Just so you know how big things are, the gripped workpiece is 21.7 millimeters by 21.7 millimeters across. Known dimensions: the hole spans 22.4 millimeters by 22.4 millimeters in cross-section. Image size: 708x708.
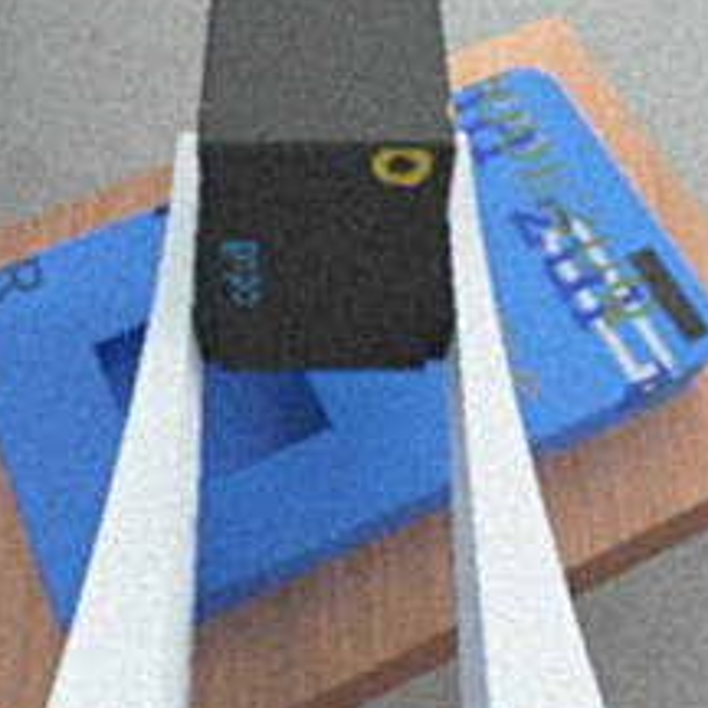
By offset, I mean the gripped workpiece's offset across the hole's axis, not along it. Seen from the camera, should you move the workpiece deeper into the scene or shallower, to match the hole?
Shallower

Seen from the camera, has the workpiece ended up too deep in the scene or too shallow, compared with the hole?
Too deep

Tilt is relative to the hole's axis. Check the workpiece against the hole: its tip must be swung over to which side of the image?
Right

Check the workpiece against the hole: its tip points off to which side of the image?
Left

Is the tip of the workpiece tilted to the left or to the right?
The tip is tilted to the left.

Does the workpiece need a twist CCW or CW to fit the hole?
It needs a 24.9° twist CCW.

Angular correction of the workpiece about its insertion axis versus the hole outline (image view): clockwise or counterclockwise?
counterclockwise

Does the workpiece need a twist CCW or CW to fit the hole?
It needs a 24.9° twist CCW.

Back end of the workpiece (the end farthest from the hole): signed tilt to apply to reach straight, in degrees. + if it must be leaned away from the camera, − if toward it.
-11.8°

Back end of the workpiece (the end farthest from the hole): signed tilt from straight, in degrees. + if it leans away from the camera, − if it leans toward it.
11.8°

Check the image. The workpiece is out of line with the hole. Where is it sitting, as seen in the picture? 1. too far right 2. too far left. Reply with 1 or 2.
1
